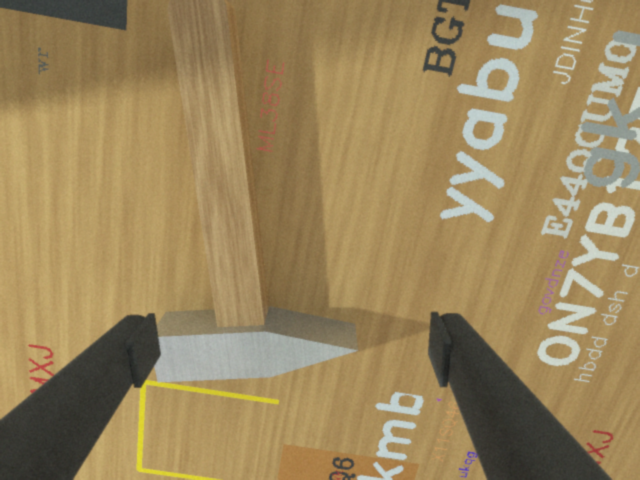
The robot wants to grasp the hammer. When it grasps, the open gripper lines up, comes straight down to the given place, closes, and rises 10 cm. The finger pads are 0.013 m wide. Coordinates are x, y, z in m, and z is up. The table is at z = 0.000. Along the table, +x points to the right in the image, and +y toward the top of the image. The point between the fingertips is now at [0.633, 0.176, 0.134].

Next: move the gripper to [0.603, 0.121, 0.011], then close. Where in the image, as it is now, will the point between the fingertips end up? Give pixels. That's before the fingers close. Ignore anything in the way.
[257, 304]

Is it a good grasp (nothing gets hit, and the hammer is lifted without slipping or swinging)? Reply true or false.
true
